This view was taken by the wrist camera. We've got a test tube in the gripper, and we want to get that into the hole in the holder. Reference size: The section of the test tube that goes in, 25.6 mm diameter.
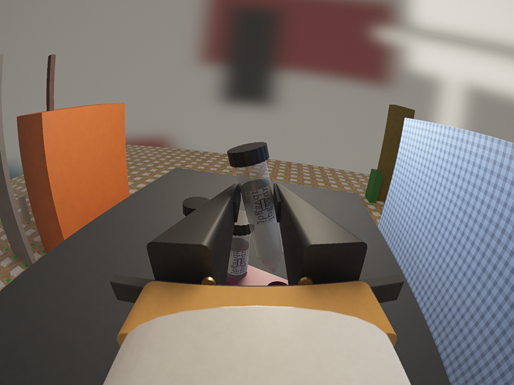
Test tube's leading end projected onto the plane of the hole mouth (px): [271, 285]
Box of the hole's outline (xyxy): [266, 281, 291, 298]
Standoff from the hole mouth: 21 mm
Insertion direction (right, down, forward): [-0.09, 0.92, 0.37]
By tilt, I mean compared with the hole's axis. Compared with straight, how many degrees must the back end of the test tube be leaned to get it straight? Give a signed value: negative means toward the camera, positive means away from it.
+4°
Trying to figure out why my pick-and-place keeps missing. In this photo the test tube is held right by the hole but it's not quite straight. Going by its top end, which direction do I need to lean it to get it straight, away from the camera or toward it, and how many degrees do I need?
Away from the camera, 4°
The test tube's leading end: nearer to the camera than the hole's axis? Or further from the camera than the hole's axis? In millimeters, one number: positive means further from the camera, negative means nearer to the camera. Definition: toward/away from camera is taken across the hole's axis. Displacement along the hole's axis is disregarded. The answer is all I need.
5
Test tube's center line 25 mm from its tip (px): [269, 251]
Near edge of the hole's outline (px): [277, 298]
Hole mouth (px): [278, 289]
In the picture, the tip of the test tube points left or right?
right
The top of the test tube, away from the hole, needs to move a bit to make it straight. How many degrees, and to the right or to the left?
17° to the right
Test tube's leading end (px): [273, 270]
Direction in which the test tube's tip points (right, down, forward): [0.20, 0.91, 0.37]
